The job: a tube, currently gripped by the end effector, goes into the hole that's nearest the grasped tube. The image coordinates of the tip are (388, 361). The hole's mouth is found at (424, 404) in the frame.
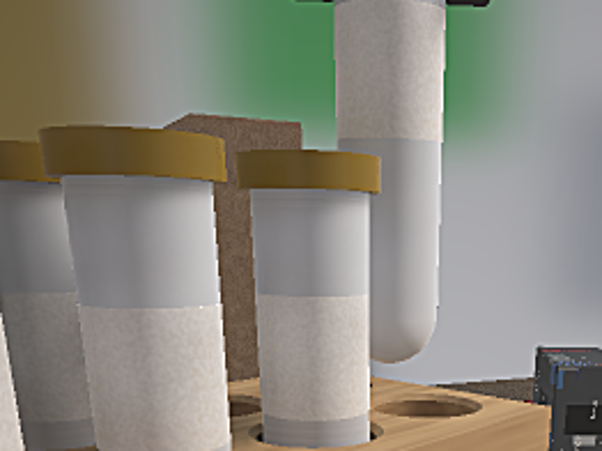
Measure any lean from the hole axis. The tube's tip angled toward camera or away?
away
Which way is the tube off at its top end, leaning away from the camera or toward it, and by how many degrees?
Toward the camera, 2°
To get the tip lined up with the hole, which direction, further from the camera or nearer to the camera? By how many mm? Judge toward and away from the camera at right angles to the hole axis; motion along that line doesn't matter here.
Unclear from this view: probably between 5.0 mm nearer and 5.0 mm further. I'd look again from closer, or from another side.
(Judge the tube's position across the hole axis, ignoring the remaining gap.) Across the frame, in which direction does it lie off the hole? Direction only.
left
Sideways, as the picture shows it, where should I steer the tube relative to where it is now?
Further right
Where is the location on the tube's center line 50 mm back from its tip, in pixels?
(389, 100)
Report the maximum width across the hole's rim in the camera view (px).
103 px
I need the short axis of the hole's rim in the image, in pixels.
22 px
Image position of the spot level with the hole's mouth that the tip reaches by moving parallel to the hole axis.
(388, 407)
